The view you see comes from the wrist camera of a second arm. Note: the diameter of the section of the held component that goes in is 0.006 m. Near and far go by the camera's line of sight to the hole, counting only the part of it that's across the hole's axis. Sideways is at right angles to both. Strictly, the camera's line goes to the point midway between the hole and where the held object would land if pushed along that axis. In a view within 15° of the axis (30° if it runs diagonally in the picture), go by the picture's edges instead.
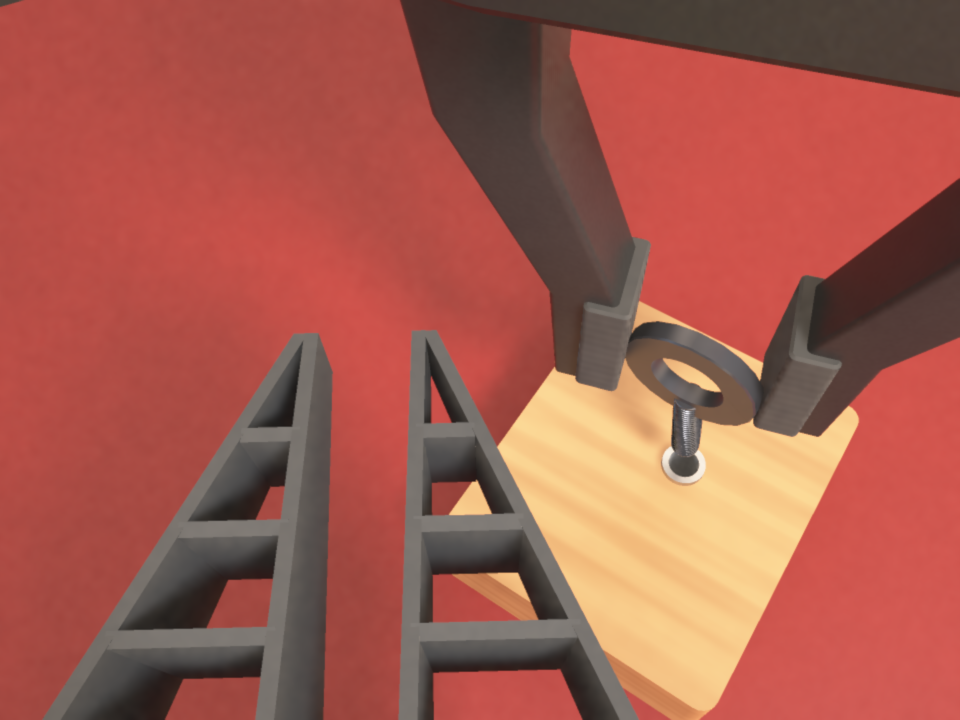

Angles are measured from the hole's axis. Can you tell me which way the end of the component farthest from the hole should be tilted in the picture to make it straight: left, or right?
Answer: Right

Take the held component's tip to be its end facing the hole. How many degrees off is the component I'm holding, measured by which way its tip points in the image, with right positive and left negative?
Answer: 6°

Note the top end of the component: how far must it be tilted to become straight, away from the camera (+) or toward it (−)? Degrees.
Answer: 6°

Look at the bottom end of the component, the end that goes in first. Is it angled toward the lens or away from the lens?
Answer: away

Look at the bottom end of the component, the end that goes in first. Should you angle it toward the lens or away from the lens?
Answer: toward

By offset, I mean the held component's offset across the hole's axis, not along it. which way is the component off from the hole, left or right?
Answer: left

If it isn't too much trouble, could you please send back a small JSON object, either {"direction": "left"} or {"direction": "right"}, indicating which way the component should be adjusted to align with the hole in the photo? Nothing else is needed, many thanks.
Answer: {"direction": "right"}

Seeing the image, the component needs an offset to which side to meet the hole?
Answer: The right
